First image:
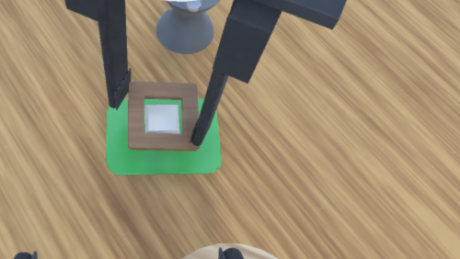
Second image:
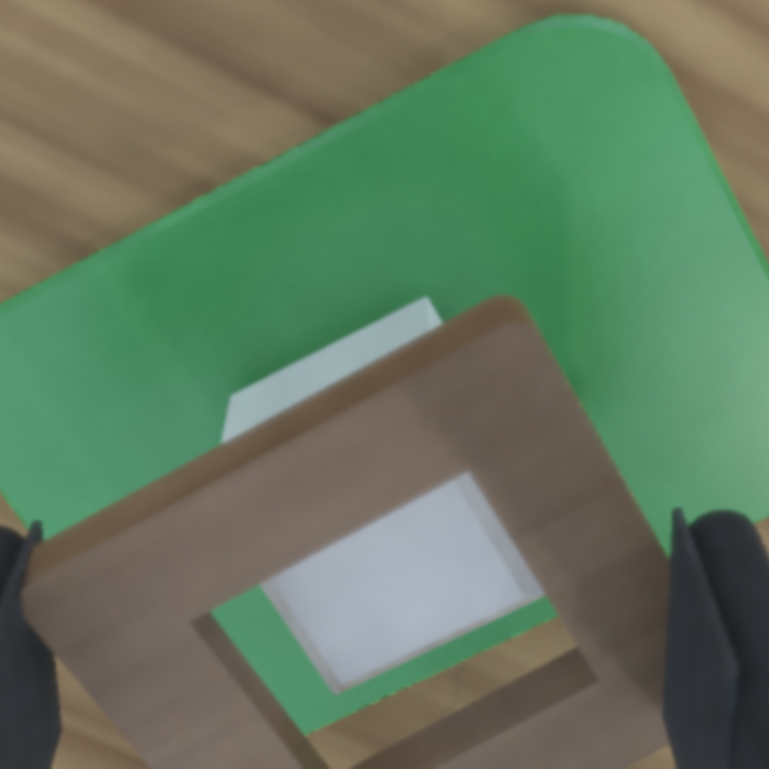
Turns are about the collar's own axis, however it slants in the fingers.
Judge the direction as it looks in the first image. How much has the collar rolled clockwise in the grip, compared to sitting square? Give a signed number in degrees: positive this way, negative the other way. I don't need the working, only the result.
-27
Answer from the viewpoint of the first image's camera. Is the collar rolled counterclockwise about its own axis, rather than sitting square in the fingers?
Yes
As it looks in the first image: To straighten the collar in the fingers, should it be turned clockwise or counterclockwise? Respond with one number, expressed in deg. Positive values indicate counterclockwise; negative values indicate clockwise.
-27
